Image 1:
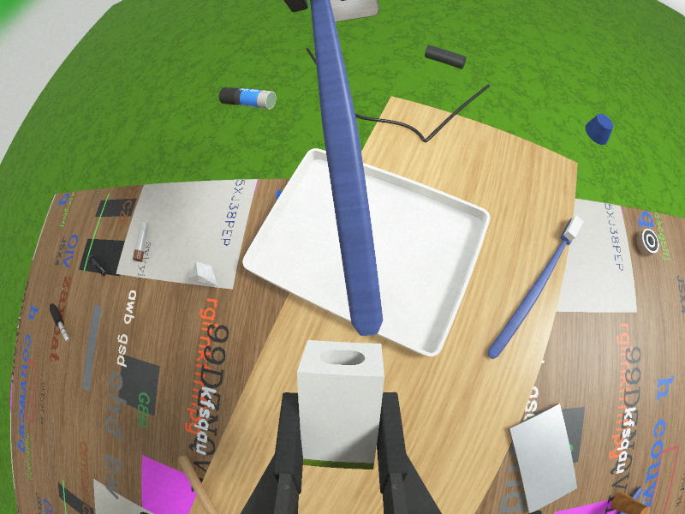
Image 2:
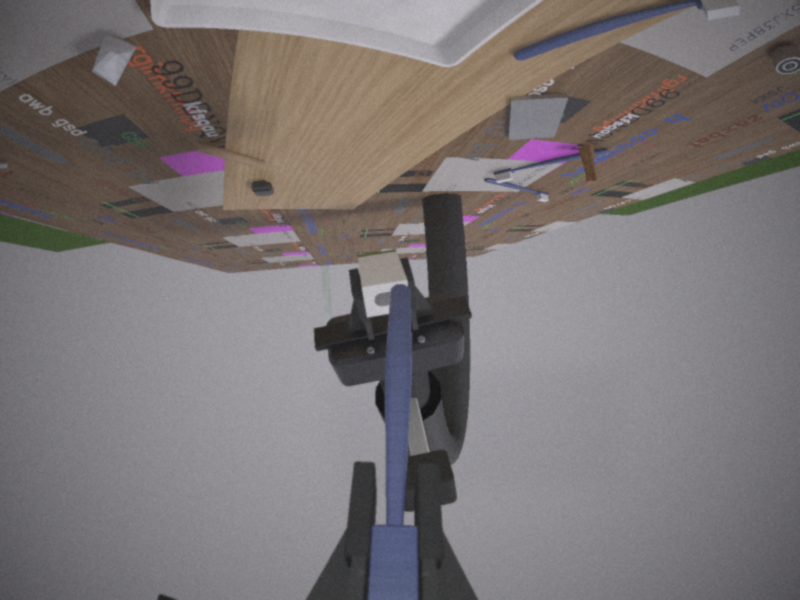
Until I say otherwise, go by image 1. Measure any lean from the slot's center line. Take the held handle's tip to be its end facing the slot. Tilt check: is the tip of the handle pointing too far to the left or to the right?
right
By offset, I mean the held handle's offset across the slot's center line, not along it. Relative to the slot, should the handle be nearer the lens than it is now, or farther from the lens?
Nearer
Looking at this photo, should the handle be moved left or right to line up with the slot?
It should be moved left.
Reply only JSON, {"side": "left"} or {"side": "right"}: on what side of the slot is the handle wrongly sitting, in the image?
{"side": "right"}
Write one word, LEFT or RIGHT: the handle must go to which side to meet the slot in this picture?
LEFT
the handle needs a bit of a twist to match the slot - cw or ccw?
ccw
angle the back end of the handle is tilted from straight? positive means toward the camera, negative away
-2°
